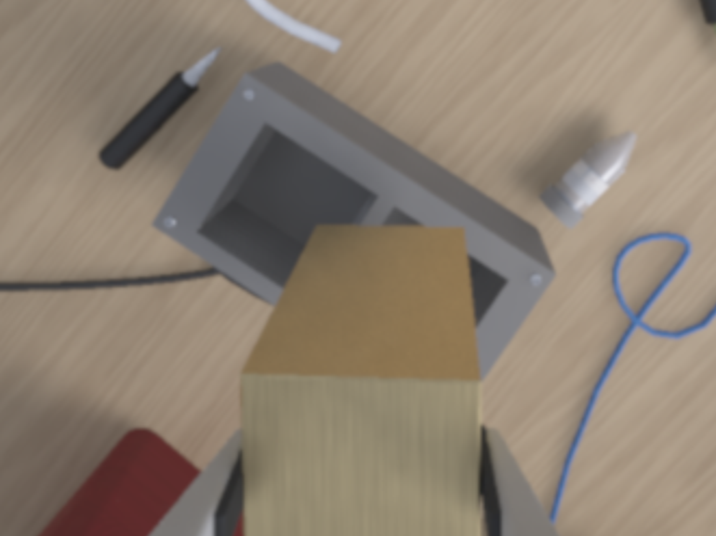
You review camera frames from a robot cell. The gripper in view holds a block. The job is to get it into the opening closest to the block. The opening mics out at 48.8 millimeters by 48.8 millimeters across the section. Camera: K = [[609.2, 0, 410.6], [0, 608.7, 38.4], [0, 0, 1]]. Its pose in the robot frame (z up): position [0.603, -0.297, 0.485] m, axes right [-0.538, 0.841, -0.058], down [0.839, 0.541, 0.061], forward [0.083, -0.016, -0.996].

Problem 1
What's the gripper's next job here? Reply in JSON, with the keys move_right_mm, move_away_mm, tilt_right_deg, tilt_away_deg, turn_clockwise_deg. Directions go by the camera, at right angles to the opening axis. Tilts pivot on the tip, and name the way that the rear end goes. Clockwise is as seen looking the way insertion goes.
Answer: {"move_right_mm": 8.2, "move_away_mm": 11.4, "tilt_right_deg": -1, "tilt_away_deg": -1, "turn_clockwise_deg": 33}
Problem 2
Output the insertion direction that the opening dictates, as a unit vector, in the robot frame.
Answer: [0.00, 0.00, -1.00]
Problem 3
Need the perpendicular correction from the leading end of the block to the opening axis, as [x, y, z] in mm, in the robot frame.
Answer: [7.0, 12.2, 0.0]
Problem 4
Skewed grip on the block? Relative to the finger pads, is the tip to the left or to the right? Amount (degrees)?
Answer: right, 3°
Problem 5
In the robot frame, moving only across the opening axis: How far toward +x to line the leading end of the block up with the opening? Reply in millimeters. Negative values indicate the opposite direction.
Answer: +7.0
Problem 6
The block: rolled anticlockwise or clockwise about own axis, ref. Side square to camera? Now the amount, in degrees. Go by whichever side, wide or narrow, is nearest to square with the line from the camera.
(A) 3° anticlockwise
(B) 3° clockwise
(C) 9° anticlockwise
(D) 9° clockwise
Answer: C
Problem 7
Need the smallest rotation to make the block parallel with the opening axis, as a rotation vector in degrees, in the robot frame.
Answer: [1, -1, 0]
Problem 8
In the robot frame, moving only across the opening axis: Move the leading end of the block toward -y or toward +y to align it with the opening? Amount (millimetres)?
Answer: +y, 12.2 mm
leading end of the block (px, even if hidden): x=390, y=296
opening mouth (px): x=414, y=297
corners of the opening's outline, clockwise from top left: x=394, y=205, x=509, y=280, x=435, y=388, x=322, y=314
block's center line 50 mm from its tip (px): x=374, y=400
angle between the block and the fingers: 5°
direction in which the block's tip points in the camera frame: [0.04, -0.08, 1.00]
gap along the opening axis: 24.3 mm
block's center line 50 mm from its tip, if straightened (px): x=371, y=396
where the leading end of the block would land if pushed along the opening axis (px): x=396, y=263
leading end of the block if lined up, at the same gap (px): x=410, y=334
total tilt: 1°
